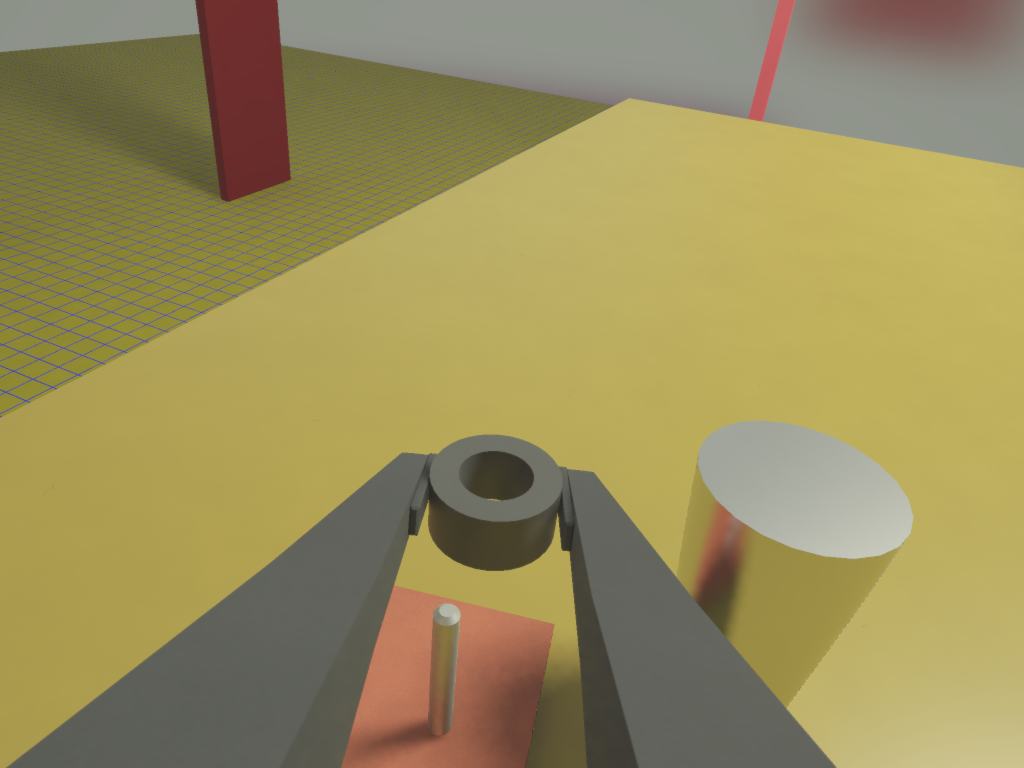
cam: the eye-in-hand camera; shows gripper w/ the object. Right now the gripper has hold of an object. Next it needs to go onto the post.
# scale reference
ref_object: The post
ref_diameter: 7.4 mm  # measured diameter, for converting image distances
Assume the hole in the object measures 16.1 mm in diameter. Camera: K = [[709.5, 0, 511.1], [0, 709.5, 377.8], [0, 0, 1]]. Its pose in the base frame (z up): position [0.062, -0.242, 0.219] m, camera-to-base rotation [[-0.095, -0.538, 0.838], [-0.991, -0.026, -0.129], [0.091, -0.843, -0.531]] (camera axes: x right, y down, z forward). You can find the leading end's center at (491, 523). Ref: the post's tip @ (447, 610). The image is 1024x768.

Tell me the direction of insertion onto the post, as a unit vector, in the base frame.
[0.00, 0.00, -1.00]

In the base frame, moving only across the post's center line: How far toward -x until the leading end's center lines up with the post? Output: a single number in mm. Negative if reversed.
-10.2

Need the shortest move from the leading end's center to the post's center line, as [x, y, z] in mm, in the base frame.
[10.2, 8.0, 0.0]

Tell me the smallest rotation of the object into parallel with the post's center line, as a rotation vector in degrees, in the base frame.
[0, 0, 0]

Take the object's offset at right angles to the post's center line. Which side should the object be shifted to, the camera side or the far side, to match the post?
The far side, 9.3 mm.

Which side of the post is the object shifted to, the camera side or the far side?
The camera side, 9.3 mm.
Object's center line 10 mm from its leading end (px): (495, 489)
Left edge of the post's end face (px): (439, 610)
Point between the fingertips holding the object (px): (496, 471)
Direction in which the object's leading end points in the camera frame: [-0.09, 0.84, 0.53]
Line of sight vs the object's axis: 46 deg
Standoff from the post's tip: 41.3 mm
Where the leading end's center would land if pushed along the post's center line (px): (479, 642)
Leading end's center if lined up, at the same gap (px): (454, 492)
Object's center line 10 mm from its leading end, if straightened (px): (495, 489)
